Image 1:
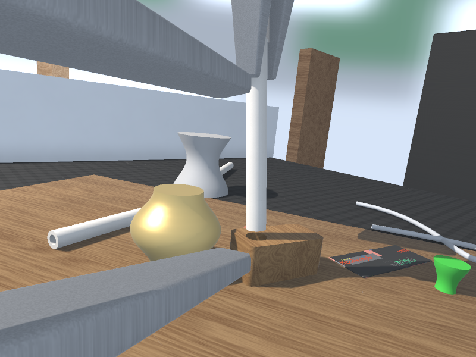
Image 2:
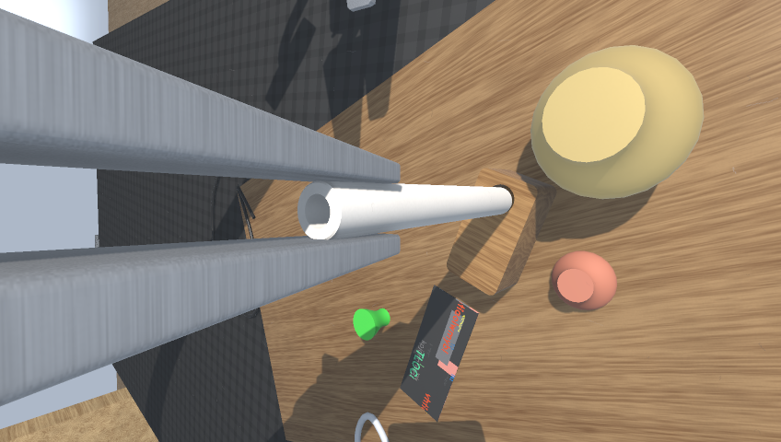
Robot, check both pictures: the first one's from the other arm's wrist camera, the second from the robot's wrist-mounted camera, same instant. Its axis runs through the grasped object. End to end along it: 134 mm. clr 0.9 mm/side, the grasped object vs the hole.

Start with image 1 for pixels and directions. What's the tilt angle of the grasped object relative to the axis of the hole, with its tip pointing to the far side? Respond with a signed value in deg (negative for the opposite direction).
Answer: -4
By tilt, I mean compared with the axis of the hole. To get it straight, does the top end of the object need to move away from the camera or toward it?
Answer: Toward
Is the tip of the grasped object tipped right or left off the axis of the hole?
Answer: Right
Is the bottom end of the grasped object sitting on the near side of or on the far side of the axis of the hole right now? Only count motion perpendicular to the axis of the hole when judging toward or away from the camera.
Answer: Far side
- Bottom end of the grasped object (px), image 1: (256, 228)
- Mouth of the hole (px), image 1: (256, 236)
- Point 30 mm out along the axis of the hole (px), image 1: (261, 197)
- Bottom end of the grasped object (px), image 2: (498, 200)
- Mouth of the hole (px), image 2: (499, 199)
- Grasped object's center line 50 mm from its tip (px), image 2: (460, 203)
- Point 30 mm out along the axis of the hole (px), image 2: (472, 200)
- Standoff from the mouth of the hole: 5.2 mm
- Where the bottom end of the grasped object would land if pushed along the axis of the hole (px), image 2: (502, 200)
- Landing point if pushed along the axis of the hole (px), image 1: (255, 235)
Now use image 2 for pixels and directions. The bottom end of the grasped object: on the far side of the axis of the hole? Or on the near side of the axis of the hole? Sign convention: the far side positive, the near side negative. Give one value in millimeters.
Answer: -1.5
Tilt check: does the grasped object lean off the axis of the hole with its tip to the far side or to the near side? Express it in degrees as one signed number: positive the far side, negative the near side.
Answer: 7
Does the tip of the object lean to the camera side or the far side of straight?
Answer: It leans to the far side, by 7°.
